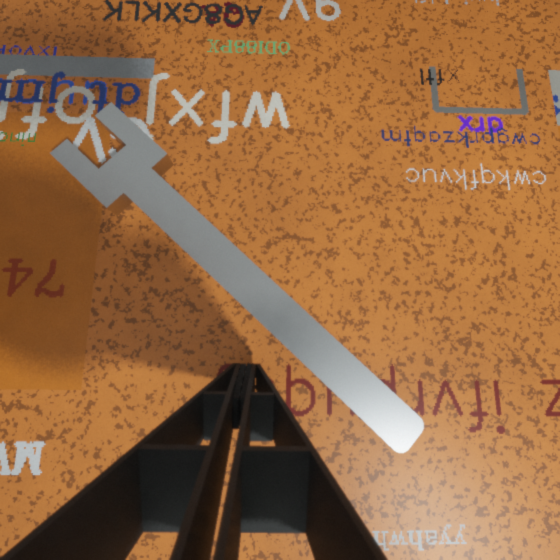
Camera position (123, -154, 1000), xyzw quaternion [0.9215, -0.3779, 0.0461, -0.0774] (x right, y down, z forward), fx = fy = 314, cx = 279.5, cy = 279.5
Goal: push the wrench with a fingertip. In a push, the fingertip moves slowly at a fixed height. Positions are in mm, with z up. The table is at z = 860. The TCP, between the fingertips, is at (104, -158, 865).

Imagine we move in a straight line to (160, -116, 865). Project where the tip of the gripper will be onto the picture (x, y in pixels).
(272, 217)

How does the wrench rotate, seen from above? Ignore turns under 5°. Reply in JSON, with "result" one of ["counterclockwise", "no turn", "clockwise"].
{"result": "counterclockwise"}
